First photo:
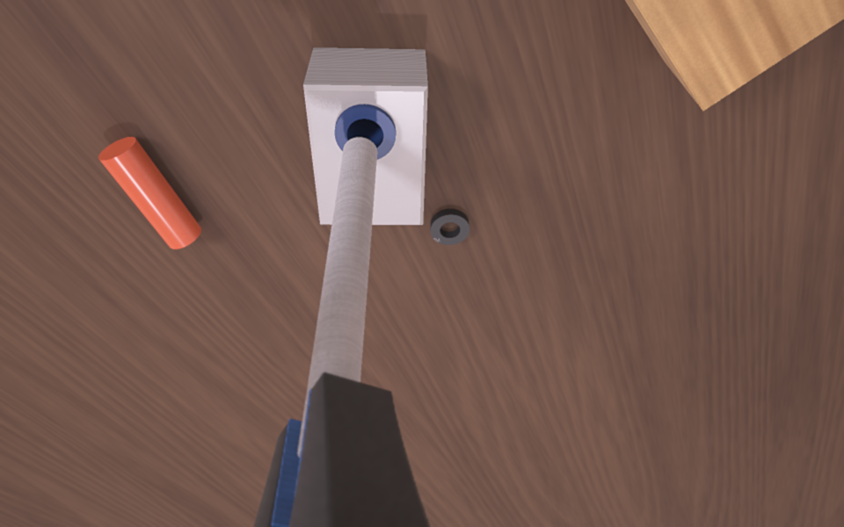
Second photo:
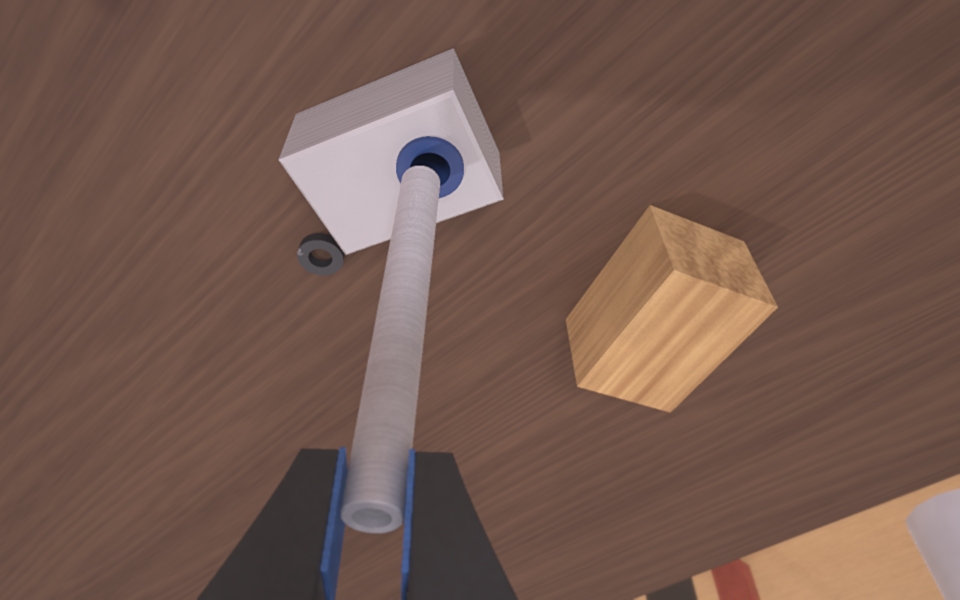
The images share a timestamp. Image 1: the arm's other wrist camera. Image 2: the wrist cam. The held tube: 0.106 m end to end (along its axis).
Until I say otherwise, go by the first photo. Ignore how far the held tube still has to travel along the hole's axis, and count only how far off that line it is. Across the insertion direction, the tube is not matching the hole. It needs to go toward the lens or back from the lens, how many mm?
Toward the lens, 2.2 mm.
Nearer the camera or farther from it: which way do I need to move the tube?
Nearer the camera.
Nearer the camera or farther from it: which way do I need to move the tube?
Nearer the camera.
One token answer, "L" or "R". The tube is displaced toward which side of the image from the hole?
L
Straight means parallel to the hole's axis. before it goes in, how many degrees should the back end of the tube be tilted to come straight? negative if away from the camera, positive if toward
+2°
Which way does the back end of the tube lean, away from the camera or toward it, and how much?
Away from the camera, 2 degrees.
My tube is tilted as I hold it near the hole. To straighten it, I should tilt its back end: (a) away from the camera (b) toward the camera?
b
